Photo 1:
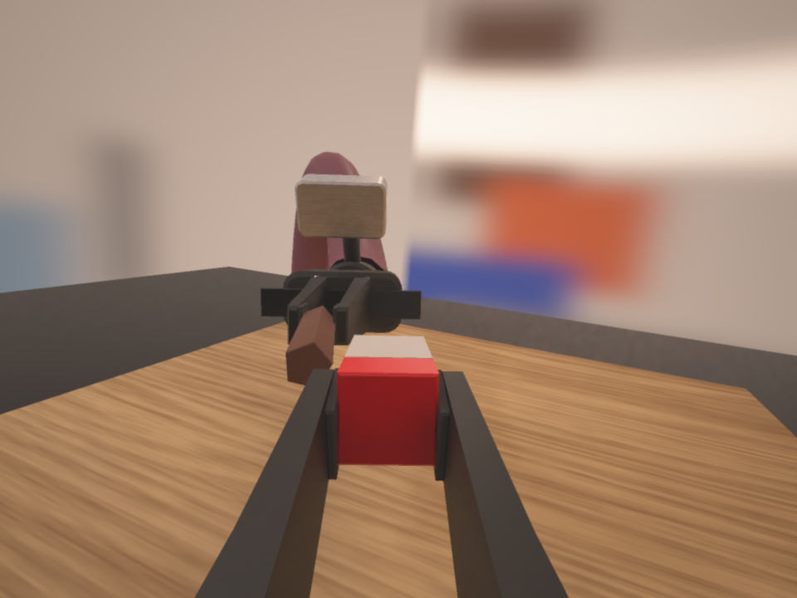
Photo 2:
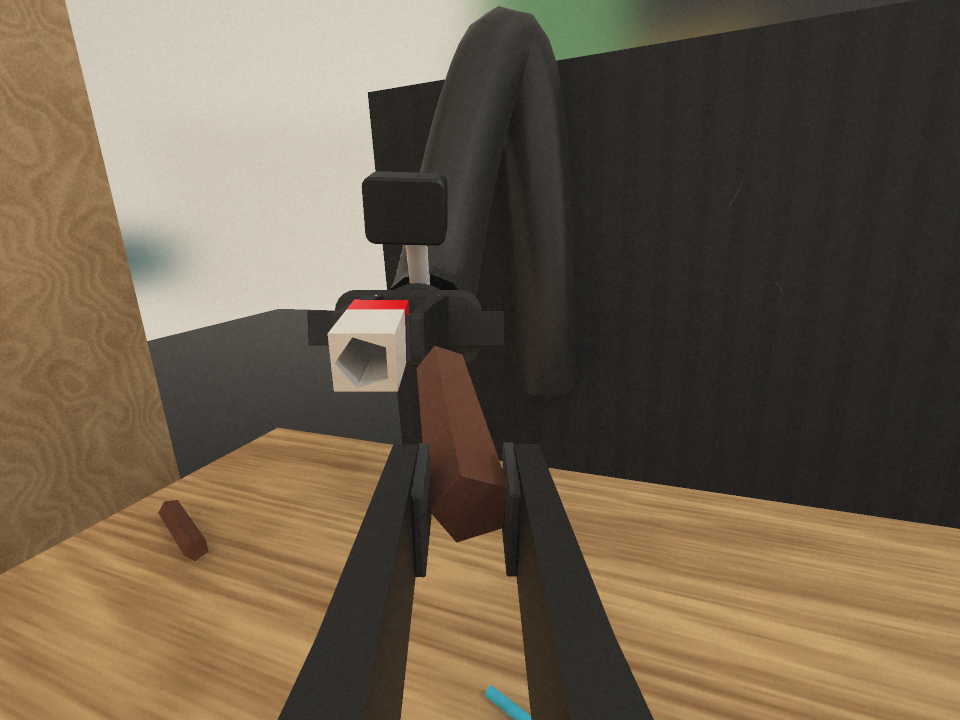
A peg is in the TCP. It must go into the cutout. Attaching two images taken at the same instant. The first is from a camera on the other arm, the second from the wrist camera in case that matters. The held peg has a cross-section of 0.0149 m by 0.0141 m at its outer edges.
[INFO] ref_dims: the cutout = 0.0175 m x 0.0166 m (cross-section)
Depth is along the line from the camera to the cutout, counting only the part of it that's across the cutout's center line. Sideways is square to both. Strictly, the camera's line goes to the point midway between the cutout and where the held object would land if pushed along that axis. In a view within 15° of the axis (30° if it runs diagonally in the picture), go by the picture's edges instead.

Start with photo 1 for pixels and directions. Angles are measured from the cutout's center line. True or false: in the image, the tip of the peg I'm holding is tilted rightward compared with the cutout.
True

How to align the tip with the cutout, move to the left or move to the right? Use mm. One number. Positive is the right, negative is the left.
+23.2

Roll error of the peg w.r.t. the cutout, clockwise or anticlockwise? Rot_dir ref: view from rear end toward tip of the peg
clockwise

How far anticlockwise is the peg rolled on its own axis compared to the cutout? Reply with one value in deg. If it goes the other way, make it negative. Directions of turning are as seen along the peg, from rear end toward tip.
-3
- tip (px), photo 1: (307, 366)
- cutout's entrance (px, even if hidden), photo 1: (388, 368)
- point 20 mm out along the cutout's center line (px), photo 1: (388, 353)
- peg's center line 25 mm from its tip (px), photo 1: (312, 345)
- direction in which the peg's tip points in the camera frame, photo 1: [0.13, 0.15, -0.98]
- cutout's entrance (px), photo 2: (363, 363)
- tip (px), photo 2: (441, 367)
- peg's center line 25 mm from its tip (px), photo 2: (448, 400)
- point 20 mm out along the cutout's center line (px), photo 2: (350, 390)
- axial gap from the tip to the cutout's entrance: 2.7 mm
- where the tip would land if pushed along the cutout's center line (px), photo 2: (441, 364)
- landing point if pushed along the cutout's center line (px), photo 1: (305, 368)

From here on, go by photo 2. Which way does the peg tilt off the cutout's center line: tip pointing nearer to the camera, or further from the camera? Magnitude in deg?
further, 4°

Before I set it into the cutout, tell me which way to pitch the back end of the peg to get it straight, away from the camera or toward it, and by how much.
Away from the camera by 4°
